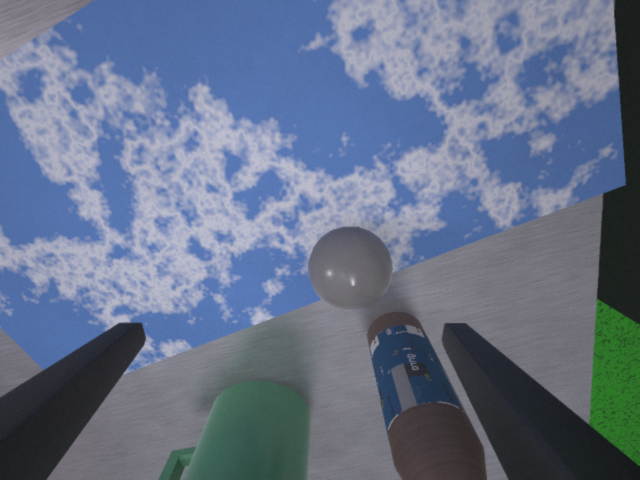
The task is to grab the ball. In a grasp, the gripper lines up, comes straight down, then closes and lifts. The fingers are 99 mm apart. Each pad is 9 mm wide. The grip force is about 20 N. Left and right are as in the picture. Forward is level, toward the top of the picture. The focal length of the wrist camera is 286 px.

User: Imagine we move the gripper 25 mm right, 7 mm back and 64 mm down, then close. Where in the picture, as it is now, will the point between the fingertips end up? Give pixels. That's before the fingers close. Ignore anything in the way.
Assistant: (350, 266)

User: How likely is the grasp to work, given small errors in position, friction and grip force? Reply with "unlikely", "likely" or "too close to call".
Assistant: too close to call
